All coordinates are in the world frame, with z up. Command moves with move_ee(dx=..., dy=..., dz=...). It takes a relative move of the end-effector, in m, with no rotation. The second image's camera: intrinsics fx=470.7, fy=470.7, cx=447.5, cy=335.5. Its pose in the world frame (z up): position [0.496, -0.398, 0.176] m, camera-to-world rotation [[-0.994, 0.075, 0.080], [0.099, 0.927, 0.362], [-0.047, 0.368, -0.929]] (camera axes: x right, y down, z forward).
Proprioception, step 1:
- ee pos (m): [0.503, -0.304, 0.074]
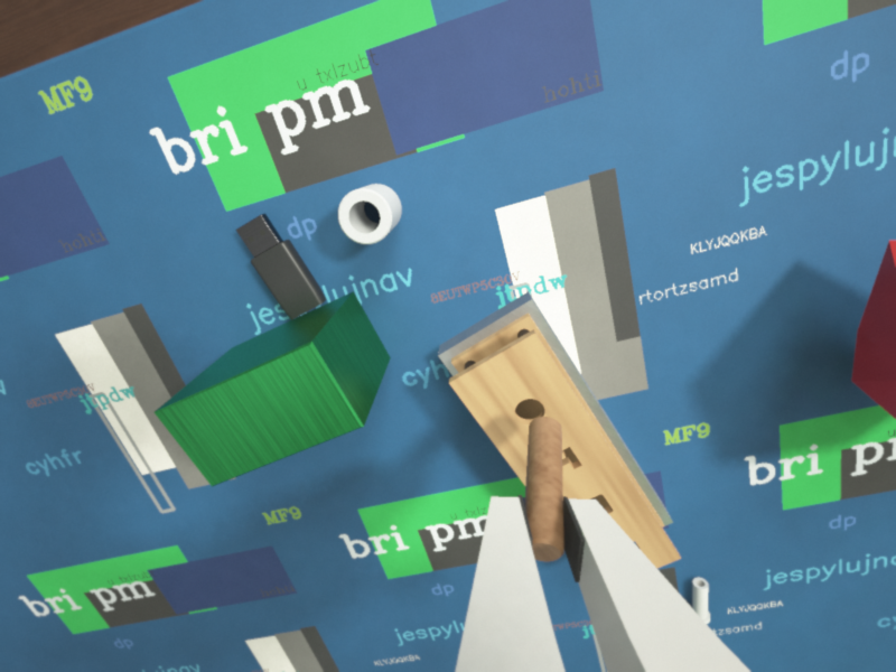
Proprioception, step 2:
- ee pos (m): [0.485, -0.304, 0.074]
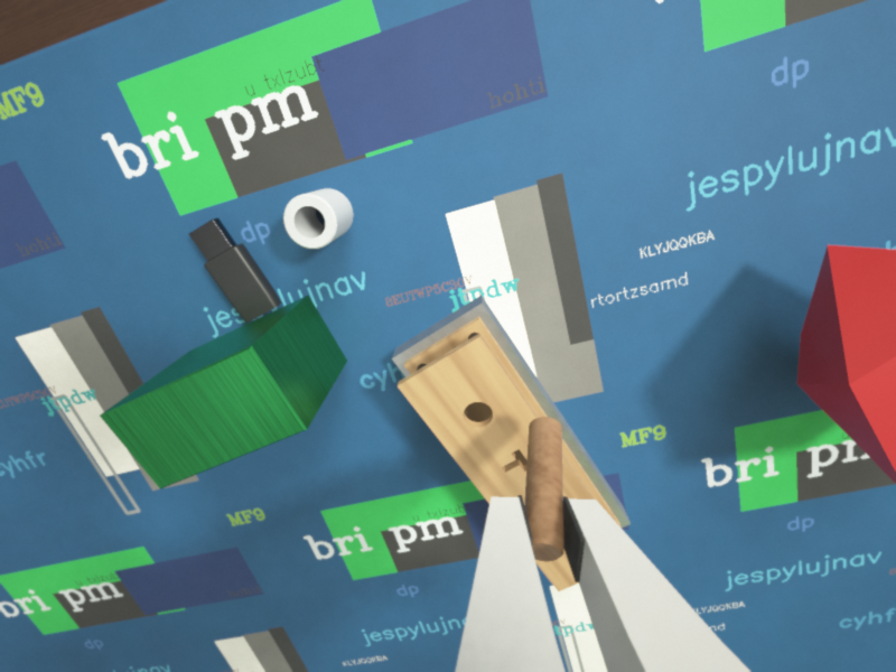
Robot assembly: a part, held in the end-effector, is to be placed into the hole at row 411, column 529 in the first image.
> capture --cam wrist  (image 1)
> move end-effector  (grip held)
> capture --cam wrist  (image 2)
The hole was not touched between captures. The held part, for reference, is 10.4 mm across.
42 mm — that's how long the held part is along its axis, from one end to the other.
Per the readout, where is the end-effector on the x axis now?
0.485
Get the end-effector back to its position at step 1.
move_ee(dx=0.018, dy=0.000, dz=0.000)
